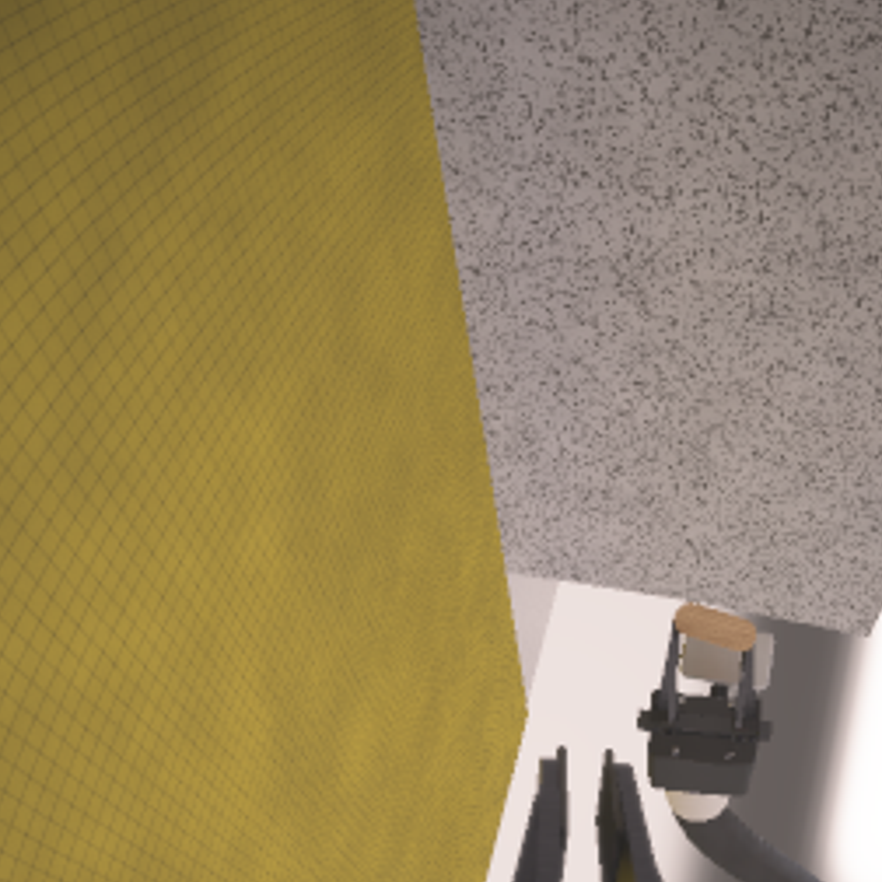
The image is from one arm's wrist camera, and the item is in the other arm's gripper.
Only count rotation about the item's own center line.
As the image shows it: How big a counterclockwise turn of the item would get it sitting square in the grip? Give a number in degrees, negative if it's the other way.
+13
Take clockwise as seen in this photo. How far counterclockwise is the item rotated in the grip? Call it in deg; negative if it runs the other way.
-13
